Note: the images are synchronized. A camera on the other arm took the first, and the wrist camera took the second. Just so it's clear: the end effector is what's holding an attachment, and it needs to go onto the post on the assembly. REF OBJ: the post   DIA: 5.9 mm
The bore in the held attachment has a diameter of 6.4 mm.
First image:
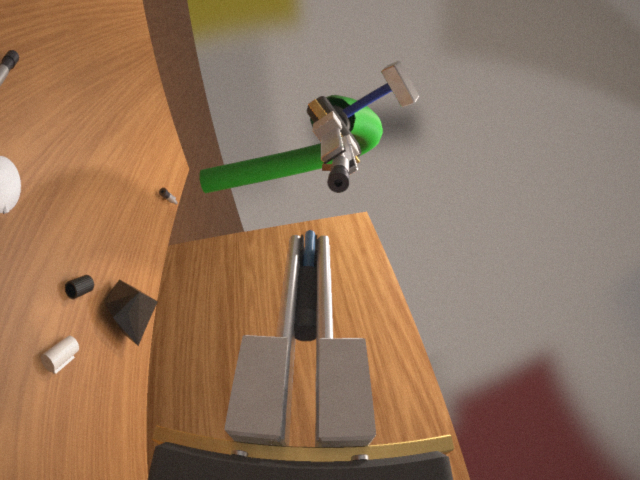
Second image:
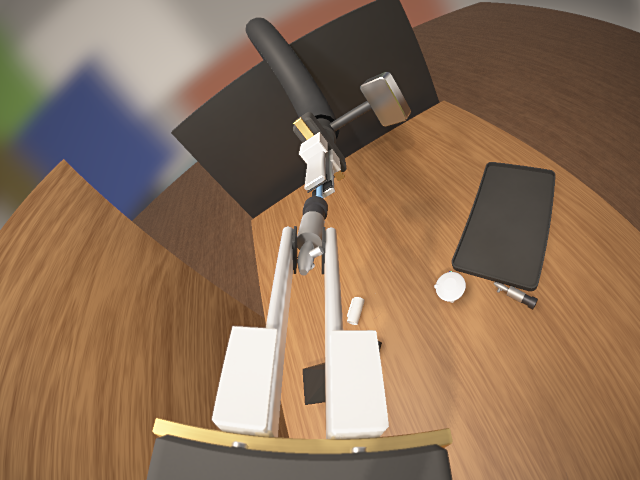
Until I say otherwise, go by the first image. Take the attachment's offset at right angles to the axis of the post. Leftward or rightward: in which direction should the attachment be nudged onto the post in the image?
Leftward
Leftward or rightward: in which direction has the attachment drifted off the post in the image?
Rightward
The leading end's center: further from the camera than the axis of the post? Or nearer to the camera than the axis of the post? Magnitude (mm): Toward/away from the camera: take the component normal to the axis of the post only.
nearer, 10.1 mm
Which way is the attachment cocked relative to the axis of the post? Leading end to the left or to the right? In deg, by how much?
left, 6°
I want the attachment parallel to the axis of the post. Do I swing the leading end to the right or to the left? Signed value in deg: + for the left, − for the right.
-6
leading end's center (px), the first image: (338, 182)
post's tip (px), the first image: (310, 234)
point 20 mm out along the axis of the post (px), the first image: (310, 217)
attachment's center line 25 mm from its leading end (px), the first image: (339, 171)
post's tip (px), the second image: (319, 198)
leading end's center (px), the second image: (316, 206)
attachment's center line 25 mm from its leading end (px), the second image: (312, 225)
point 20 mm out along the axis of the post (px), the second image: (319, 210)
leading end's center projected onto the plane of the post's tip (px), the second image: (317, 175)
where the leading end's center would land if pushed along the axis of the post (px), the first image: (343, 218)
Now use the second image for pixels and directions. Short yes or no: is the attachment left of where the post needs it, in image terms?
Yes
